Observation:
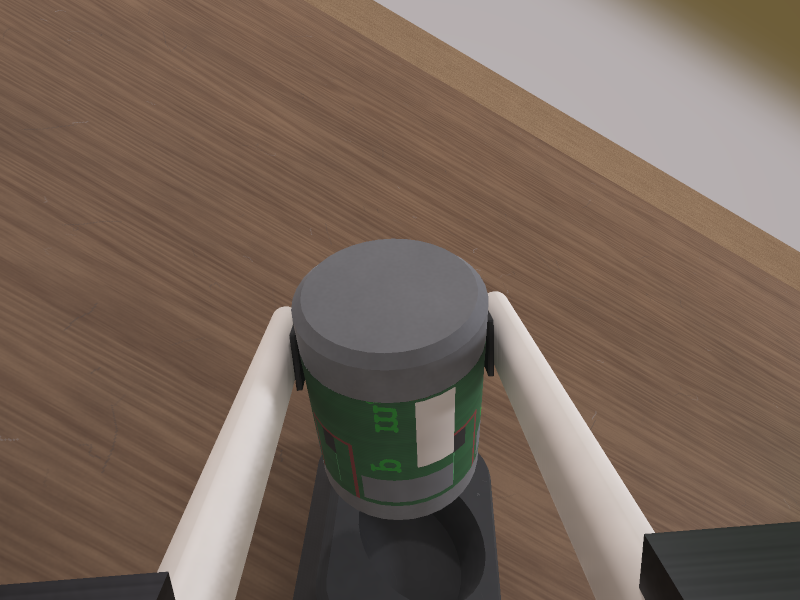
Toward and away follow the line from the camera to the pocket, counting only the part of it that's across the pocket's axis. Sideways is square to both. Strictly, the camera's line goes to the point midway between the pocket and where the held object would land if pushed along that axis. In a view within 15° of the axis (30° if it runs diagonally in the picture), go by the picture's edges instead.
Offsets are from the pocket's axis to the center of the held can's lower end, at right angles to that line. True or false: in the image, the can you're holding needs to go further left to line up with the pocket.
False

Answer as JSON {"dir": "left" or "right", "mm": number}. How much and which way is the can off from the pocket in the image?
{"dir": "left", "mm": 17}

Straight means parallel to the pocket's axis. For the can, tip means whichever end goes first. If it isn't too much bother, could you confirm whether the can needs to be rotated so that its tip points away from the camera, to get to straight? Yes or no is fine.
No

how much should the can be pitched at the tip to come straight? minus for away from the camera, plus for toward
+18°

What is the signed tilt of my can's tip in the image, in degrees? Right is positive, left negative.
21°
